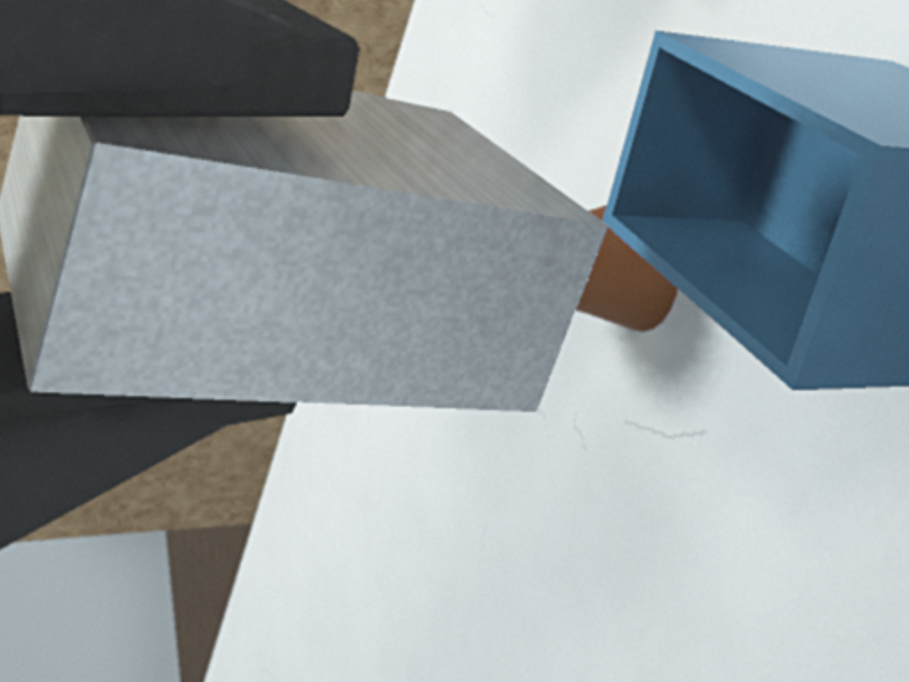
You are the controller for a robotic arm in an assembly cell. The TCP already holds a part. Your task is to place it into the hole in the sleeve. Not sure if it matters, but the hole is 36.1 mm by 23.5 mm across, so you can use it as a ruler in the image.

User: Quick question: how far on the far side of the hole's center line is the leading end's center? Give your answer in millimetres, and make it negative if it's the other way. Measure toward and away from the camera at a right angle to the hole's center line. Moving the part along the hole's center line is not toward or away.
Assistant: +3

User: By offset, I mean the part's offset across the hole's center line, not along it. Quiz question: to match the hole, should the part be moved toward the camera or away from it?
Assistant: Toward it

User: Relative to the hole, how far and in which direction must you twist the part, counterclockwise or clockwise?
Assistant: Twist it 2° clockwise.

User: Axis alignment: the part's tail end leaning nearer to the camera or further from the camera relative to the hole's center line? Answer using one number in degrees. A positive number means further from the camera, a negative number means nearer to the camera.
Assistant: -8

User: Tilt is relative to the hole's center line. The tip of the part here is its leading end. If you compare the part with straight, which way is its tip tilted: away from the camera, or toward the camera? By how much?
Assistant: Away from the camera, 8 degrees

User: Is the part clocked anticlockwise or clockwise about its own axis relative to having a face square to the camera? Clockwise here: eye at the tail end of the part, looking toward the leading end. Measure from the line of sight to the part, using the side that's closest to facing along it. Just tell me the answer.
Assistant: clockwise

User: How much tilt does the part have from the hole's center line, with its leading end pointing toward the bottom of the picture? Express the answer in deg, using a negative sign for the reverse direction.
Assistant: +5

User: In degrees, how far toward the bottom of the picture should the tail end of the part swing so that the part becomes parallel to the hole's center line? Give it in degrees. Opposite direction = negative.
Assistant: +5
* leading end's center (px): [490, 246]
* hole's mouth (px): [716, 190]
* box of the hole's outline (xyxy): [611, 46, 861, 366]
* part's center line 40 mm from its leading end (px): [114, 194]
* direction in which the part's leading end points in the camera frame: [0.85, 0.17, 0.49]
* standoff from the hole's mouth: 27 mm
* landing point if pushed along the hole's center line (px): [699, 252]
